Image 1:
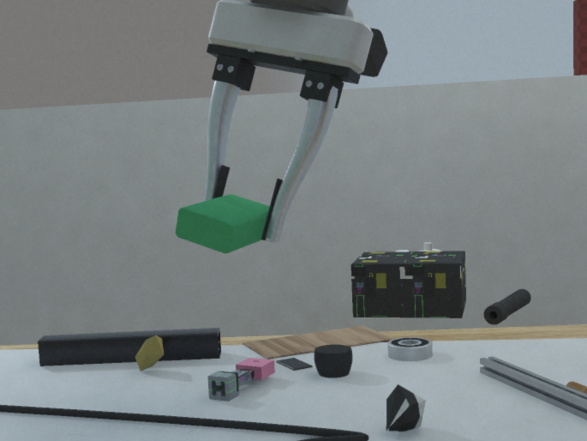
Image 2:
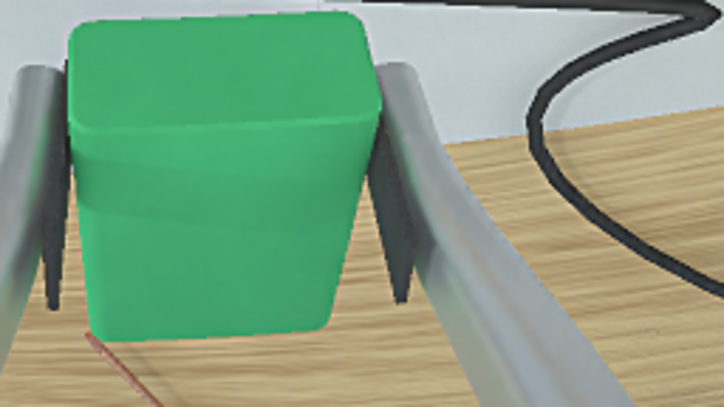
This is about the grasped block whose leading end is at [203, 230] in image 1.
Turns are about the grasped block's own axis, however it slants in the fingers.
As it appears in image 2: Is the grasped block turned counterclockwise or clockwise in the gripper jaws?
counterclockwise

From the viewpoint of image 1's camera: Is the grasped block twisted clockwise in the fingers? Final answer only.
yes
